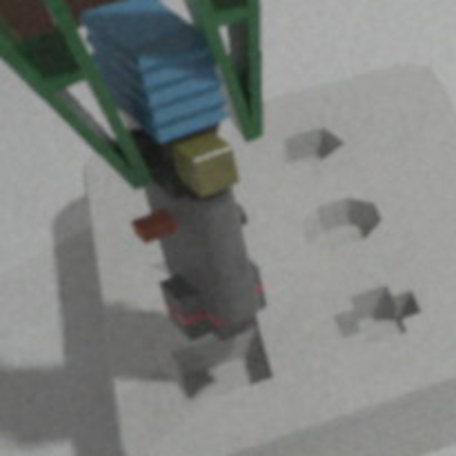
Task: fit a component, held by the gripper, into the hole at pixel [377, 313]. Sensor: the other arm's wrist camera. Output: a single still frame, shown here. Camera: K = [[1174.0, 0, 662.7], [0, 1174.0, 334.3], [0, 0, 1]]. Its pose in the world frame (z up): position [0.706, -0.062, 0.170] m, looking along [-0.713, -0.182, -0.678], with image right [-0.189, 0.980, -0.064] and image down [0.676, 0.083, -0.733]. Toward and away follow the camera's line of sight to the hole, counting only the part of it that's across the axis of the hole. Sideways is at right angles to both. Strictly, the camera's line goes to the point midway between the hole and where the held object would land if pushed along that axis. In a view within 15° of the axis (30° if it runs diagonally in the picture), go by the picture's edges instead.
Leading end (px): [219, 315]
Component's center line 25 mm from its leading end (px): [191, 206]
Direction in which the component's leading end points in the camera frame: [-0.04, 0.76, 0.65]
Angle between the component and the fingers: 20°
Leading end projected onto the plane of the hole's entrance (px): [233, 347]
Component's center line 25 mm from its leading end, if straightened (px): [174, 209]
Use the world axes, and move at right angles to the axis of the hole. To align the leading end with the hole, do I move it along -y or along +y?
+y
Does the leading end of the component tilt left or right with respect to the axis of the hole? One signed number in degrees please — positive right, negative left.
-7
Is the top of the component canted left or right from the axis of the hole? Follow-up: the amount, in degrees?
7° right
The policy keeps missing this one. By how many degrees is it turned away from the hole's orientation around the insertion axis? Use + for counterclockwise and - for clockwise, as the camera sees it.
20°
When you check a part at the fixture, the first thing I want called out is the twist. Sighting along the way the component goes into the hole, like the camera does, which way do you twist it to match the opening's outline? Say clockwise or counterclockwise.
clockwise
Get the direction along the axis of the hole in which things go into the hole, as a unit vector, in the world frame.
[0.00, 0.00, -1.00]
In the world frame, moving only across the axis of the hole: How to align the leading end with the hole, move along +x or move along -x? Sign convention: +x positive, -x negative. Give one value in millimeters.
-13
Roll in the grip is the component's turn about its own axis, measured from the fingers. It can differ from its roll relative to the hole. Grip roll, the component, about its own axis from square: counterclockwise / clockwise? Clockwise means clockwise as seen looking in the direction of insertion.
Counterclockwise
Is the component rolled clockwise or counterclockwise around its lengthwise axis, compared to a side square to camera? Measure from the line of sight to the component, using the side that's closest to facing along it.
Counterclockwise
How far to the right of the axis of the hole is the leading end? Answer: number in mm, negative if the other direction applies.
-28
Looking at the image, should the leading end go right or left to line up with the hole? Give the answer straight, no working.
Right
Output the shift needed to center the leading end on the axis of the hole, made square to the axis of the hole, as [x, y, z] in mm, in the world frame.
[-13.0, 25.1, 0.0]
